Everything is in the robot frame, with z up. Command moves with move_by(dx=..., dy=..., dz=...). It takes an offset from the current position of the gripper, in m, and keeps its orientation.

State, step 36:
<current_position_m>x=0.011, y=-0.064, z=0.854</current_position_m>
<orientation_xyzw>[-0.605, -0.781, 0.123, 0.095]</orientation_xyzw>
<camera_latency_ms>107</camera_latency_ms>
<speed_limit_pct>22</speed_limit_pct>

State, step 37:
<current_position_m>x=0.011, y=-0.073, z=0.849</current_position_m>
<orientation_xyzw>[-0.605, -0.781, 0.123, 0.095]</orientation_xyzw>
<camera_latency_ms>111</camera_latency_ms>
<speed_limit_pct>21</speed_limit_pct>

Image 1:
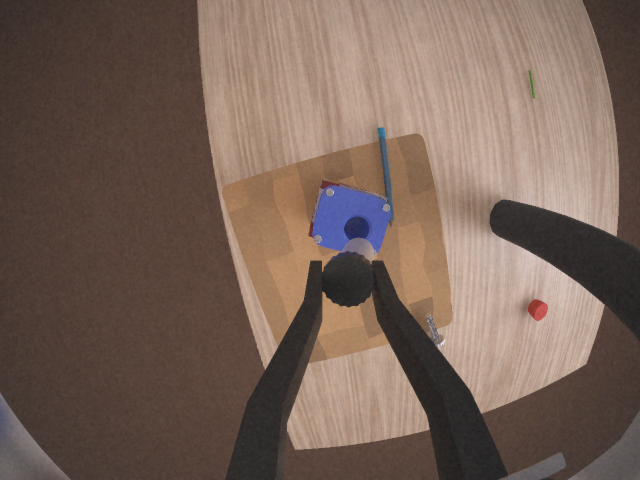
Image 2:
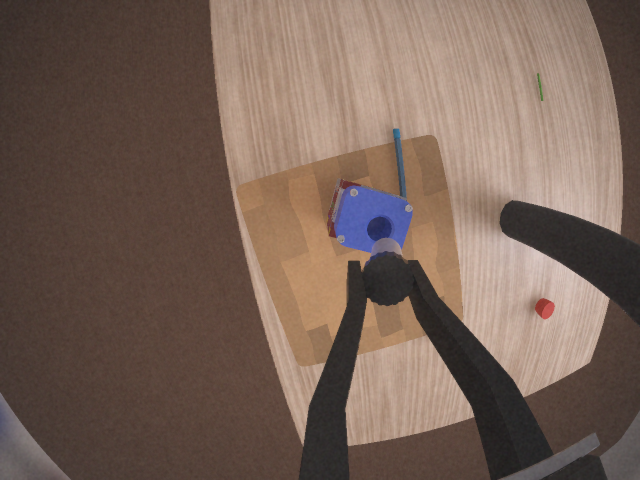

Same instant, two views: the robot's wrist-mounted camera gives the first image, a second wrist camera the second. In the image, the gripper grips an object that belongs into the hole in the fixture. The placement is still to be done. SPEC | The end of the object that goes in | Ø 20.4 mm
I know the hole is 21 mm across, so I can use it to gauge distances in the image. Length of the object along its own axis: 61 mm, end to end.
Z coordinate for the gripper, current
0.849 m

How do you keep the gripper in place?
move_by(dx=0.000, dy=0.000, dz=0.000)

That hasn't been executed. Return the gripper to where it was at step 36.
move_by(dx=0.000, dy=0.009, dz=0.005)
